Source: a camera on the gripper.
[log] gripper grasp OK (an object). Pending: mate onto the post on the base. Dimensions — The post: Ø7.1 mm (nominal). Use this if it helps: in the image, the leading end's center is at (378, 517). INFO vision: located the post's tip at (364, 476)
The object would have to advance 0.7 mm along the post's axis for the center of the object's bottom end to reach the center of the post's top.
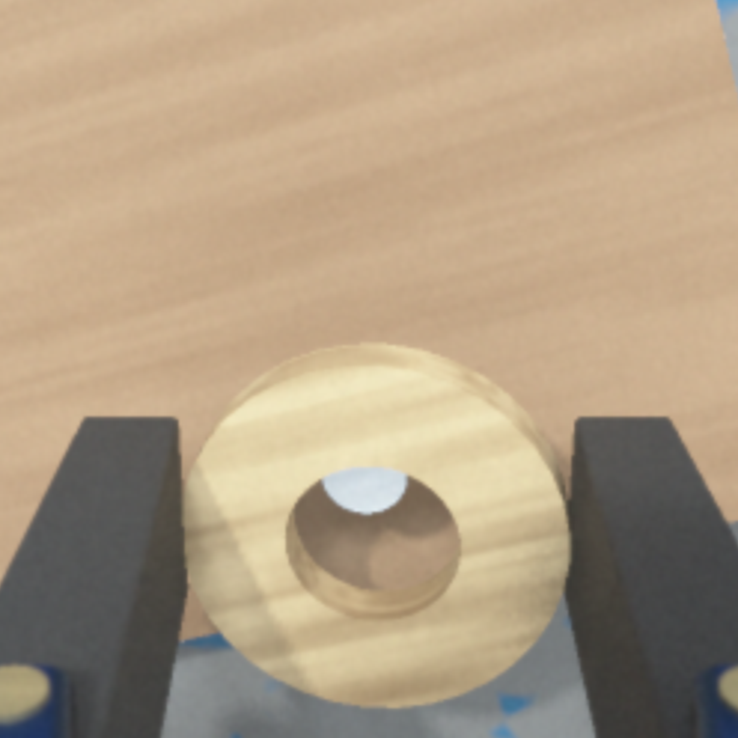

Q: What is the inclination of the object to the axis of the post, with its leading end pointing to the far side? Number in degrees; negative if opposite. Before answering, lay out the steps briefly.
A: If it were straight, the object would be seen about 31° from end-on
It's seen about 29° from end-on
Its back end leans 31 - 29 = 2° to the near side, so its leading end points to the far side
=> 2
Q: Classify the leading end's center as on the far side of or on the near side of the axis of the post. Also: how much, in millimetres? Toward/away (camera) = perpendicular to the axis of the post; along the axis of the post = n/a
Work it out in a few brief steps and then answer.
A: Leading end at (378, 517), post at (364, 476)
Gap along the axis ≈ 0.7 mm
Pushed straight on, it lands at (379, 513)
Its miss has a component of 33.4 px to the far side
Scale that way ≈ 10.39 px/mm
Offset = 33.4 / 10.39 = 3.2 mm
=> Far side, 3.2 mm
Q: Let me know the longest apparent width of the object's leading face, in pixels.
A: 377 px
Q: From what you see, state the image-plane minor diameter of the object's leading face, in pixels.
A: 328 px
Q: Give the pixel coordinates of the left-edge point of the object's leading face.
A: (194, 477)
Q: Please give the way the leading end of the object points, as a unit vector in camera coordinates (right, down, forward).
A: [0.11, -0.41, 0.91]
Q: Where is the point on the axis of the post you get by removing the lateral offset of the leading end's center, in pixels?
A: (363, 479)
